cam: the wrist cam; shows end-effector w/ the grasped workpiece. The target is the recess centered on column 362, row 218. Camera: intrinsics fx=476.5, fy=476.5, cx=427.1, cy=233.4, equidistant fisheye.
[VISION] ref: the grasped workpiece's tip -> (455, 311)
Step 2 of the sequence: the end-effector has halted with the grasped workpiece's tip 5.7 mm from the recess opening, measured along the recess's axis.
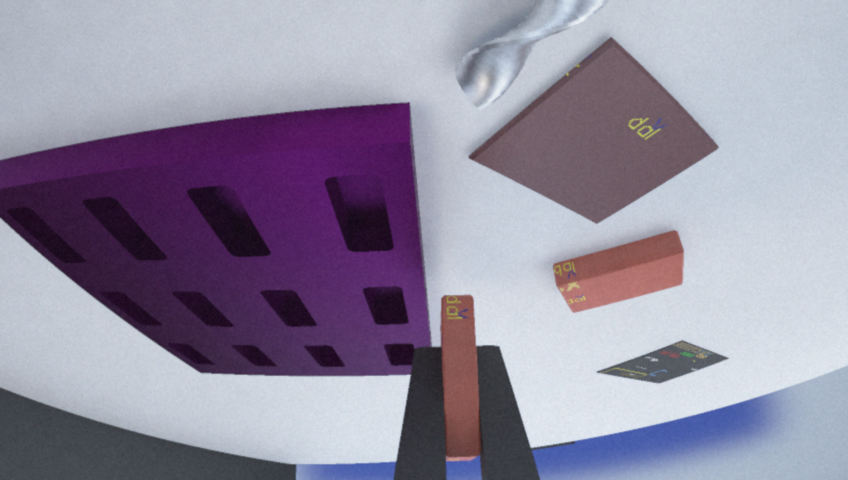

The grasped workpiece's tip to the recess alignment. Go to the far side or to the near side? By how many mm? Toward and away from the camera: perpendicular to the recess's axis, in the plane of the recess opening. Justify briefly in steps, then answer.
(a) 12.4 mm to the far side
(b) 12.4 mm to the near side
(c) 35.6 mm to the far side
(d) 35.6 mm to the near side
Leading end at (455, 311), recess at (362, 218)
Gap along the axis ≈ 5.7 mm
Pushed straight in, it lands at (454, 291)
Its miss has a component of 74.3 px to the far side
Scale that way ≈ 2.09 px/mm
Offset = 74.3 / 2.09 = 35.6 mm
Final answer: d

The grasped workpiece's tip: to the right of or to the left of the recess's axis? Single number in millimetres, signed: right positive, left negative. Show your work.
Leading end at (455, 311), recess at (362, 218)
Gap along the axis ≈ 5.7 mm
Pushed straight in, it lands at (454, 291)
Its miss has a component of 88.8 px right
Scale that way ≈ 4.31 px/mm
Offset = 88.8 / 4.31 = 20.6 mm
Final answer: 20.6

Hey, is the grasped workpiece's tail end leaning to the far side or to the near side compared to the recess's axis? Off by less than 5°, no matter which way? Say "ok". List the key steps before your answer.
If it were straight, the grasped workpiece would be seen about 67° from end-on
It's seen about 70° from end-on
Its tail end leans 70 - 67 = 3° to the far side, so its leading end points to the near side
Final answer: ok

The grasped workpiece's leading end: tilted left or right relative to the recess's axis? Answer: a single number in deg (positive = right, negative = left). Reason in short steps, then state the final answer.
Leading end at (455, 311)
30 mm back along its center line: (459, 426)
If it were straight, that would be at (462, 425)
The difference has a component of 2.3 px left
At about 4.17 px/mm, that's 2.3 / 4.17 = 0.6 mm
Its tail end leans asin(0.6 / 30) = 1° that way, so its leading end points right
Final answer: 1

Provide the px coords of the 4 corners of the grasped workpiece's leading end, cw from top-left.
(443, 295), (470, 294), (465, 324), (442, 325)

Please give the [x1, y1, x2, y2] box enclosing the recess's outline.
[322, 173, 394, 252]

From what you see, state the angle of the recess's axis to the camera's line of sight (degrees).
56°

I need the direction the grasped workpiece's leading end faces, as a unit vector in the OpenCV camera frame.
[-0.01, -0.87, 0.49]

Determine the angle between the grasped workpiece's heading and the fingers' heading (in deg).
26°

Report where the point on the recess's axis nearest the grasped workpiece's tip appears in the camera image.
(361, 242)

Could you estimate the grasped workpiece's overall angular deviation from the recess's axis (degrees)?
3°
